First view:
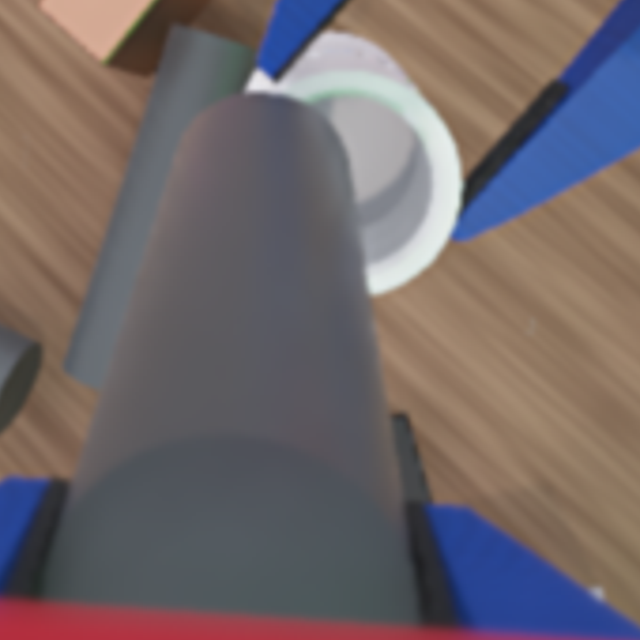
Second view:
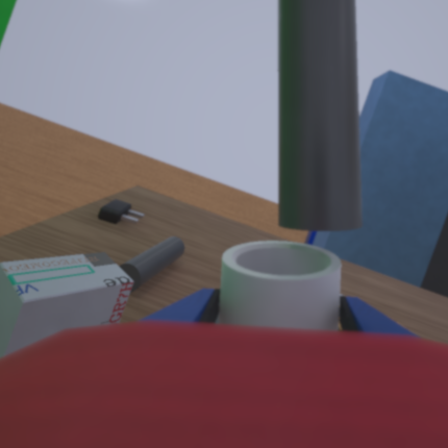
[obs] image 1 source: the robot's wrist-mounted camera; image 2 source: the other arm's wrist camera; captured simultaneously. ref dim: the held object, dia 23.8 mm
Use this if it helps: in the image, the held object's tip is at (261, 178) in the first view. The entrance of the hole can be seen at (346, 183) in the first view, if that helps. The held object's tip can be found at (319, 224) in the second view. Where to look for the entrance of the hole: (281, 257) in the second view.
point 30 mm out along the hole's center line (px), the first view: (362, 243)
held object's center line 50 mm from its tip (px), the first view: (248, 352)
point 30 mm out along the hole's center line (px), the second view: (287, 144)
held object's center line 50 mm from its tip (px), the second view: (317, 55)
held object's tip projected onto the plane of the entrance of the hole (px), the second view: (318, 252)
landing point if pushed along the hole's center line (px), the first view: (262, 166)
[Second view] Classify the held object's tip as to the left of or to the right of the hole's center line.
right
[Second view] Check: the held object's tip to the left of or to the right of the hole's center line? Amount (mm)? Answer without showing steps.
right, 10 mm
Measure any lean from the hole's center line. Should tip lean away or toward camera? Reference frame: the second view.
away
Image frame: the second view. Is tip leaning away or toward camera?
toward
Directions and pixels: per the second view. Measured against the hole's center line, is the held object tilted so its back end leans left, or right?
left
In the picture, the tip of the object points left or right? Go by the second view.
right
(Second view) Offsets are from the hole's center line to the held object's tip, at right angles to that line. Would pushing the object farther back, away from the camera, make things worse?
Yes
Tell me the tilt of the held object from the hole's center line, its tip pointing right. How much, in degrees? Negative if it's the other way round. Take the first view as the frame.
0.9
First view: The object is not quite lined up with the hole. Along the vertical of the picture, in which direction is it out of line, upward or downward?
Upward
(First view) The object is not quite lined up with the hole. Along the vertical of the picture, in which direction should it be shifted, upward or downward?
Downward
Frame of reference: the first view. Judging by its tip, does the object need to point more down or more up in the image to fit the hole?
down
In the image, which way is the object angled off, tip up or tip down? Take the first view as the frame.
Tip up
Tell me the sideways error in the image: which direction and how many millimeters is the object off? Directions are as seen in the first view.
Left, 12 mm
